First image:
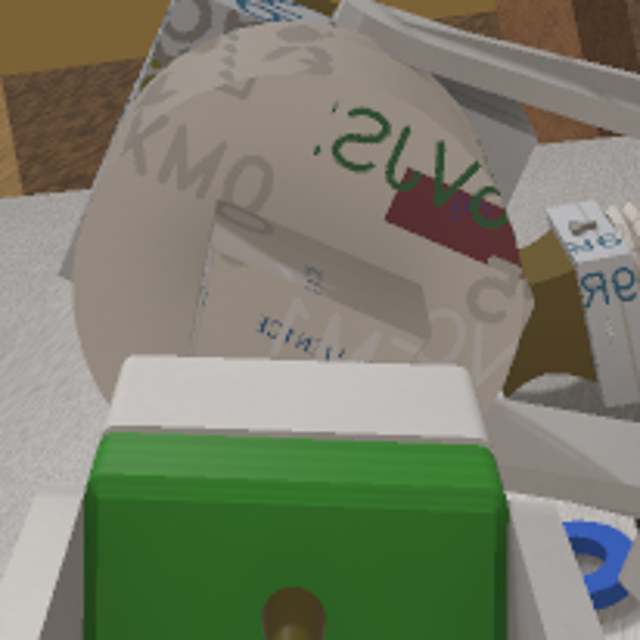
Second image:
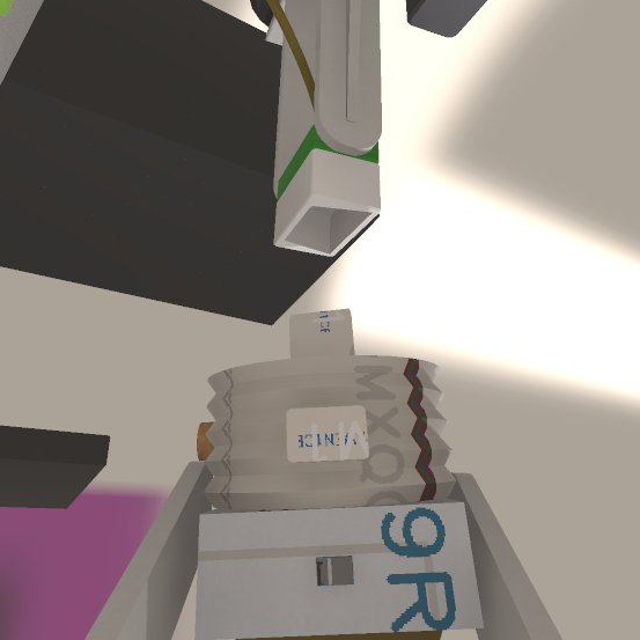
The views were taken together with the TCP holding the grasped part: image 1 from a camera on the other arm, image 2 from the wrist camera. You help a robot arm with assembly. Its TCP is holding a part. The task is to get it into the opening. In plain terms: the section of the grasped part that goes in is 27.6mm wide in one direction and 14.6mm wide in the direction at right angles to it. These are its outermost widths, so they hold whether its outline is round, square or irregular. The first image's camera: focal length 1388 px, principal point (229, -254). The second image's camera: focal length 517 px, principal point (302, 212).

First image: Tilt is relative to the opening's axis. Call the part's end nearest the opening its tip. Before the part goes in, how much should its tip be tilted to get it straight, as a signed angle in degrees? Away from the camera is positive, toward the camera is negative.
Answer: -5°
